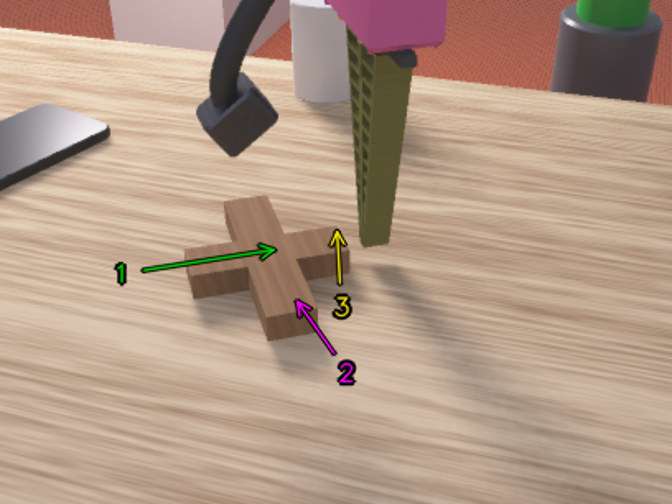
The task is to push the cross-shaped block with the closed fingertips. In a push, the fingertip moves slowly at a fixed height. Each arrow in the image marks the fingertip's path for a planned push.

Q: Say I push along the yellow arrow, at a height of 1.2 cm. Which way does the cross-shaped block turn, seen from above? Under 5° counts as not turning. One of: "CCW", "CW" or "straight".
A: CCW

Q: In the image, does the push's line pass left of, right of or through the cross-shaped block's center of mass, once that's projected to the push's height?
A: Right of it

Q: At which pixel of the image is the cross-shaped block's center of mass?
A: (267, 261)

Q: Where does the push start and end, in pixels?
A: From (339, 283) to (337, 231)
